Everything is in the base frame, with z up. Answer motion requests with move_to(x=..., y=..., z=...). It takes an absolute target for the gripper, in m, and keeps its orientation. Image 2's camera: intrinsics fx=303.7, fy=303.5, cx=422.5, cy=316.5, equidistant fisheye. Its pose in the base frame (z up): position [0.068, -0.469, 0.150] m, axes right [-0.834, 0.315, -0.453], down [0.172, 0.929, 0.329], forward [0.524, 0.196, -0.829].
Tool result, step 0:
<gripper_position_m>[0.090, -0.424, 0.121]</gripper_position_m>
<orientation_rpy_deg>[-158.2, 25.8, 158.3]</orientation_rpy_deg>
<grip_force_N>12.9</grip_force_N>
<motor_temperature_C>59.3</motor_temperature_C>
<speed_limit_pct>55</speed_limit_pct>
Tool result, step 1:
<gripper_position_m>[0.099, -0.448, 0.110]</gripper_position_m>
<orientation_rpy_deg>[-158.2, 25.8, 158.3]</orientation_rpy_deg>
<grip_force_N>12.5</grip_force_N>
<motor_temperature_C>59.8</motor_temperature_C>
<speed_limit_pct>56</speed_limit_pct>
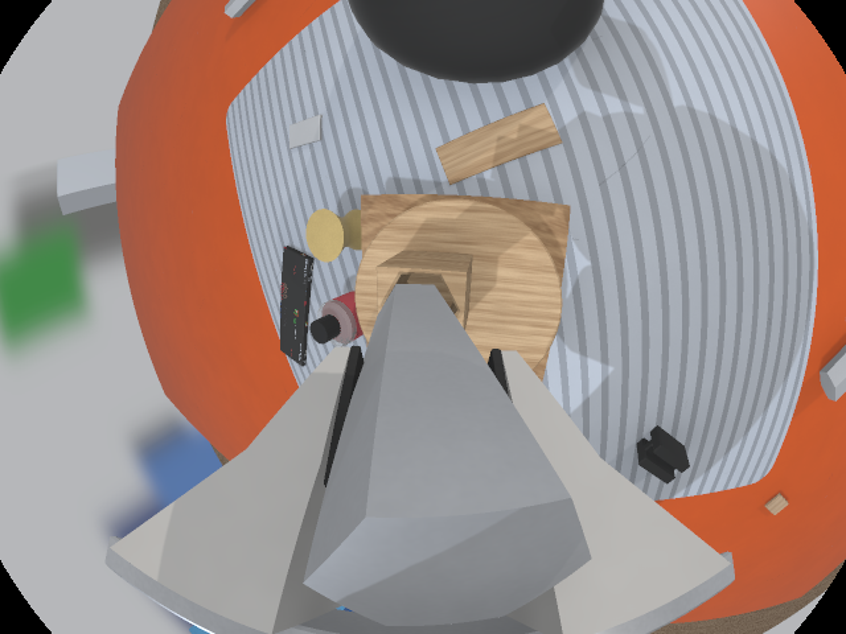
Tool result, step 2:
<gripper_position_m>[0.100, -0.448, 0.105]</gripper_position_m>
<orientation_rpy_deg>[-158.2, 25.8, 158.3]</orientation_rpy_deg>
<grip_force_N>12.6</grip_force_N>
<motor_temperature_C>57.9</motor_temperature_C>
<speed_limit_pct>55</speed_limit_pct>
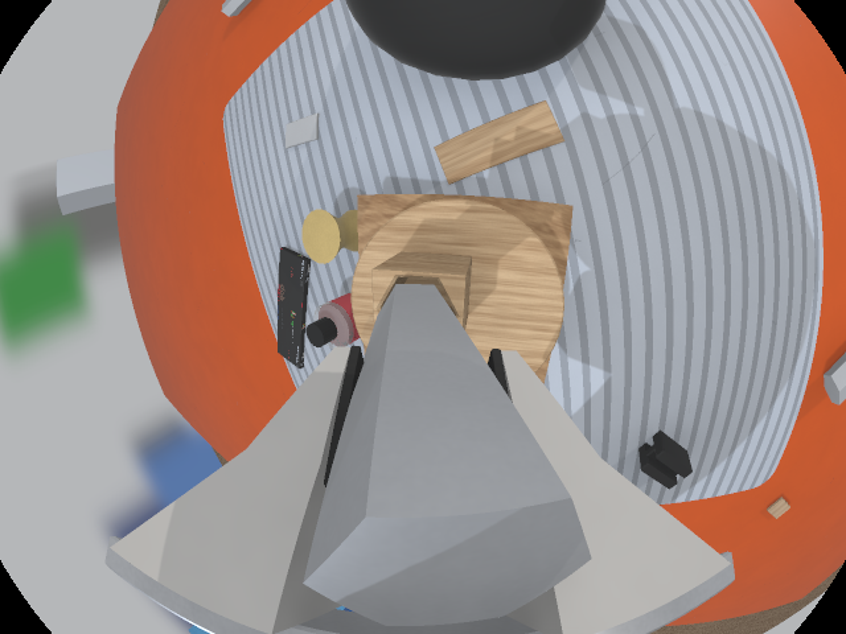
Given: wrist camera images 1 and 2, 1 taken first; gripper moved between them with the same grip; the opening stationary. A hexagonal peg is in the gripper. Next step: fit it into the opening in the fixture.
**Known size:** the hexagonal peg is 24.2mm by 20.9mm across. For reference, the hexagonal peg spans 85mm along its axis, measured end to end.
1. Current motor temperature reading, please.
57.9 C
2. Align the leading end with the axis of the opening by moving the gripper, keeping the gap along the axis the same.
move_to(x=0.100, y=-0.448, z=0.105)
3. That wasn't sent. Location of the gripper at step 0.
[0.090, -0.424, 0.121]
